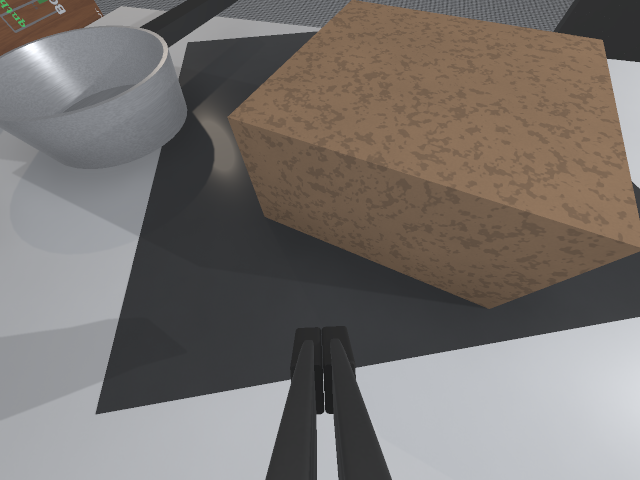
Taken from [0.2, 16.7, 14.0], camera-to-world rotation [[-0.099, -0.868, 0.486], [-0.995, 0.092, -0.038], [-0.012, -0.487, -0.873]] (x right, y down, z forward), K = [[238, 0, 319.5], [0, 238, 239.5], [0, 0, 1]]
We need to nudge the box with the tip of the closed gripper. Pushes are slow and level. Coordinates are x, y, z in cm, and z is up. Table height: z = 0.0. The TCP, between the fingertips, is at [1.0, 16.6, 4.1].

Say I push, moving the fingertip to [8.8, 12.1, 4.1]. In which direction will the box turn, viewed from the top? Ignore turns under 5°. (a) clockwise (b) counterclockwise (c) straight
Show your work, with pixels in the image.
The push goes from [322, 347] to [390, 183].
In the image, it goes mostly up.
The center of mass is at [413, 138]. Projected to the push's height, it's at [415, 134].
The push's line passes through the center of mass.
Pushing up, through the center of mass, slides it with almost no turn.
Answer: c

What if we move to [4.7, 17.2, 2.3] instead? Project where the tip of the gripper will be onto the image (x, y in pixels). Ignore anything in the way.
[304, 274]

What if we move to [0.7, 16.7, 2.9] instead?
[320, 359]
